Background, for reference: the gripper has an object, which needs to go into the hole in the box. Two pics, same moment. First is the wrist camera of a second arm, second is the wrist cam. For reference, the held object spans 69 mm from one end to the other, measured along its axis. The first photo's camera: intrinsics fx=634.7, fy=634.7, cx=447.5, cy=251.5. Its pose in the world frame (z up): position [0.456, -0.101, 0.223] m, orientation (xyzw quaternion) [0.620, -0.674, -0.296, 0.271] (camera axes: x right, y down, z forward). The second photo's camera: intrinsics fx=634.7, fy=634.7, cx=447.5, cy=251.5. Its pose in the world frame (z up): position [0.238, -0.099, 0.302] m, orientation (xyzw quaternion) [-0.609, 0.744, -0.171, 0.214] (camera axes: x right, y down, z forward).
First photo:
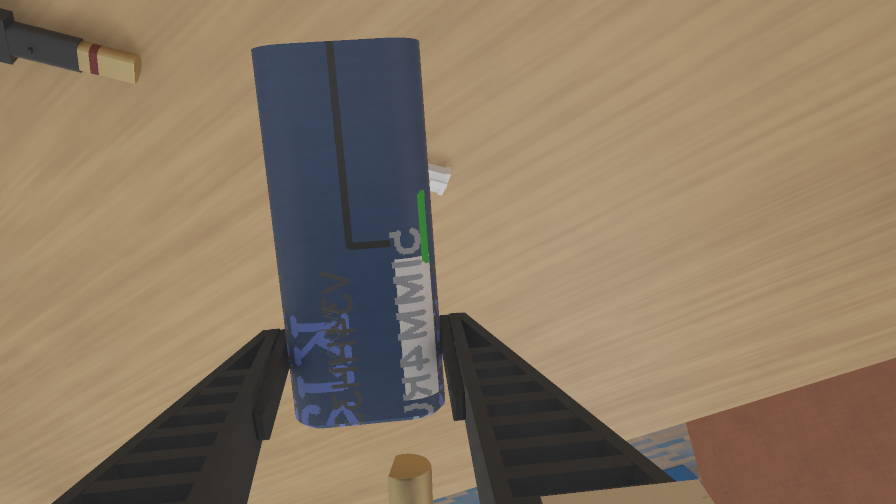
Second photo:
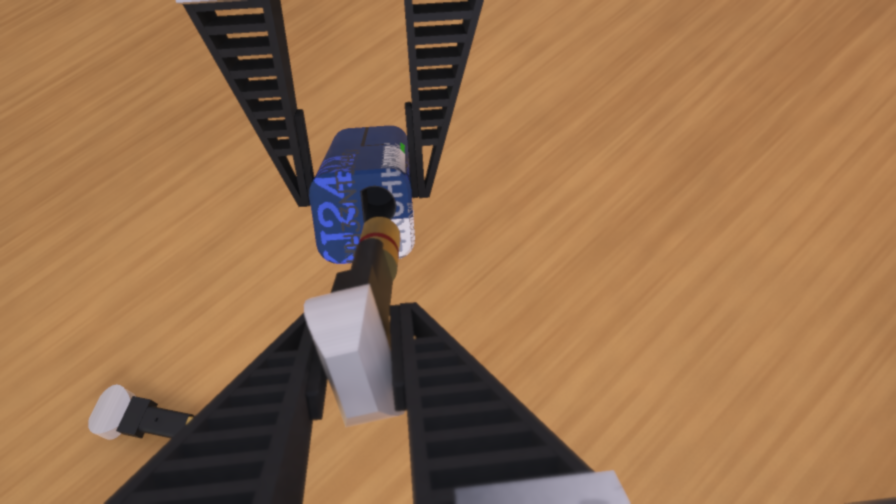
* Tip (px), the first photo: [405, 465]

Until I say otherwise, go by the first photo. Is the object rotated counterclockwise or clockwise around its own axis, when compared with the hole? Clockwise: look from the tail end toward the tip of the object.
Counterclockwise

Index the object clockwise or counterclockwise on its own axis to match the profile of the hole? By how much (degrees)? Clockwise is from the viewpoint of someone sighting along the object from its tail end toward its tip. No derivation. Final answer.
10.4° clockwise

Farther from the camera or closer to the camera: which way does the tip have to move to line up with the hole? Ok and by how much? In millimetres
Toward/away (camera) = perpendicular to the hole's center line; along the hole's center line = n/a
3 mm closer

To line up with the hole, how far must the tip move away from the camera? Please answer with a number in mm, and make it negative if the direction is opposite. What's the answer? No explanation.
-3
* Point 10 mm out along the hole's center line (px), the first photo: [395, 447]
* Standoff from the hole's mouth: 16 mm

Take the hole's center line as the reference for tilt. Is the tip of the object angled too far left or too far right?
Too far right
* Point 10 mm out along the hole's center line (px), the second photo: [373, 217]
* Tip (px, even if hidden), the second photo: [380, 235]
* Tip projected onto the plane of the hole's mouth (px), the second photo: [381, 216]
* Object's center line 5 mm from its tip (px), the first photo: [406, 487]
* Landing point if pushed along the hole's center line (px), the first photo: [399, 393]
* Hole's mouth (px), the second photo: [375, 206]
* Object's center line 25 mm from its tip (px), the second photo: [372, 274]
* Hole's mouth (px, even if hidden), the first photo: [391, 400]

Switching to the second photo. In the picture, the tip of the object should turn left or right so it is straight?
left

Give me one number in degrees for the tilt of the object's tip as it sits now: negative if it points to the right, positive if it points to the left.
-2.0°
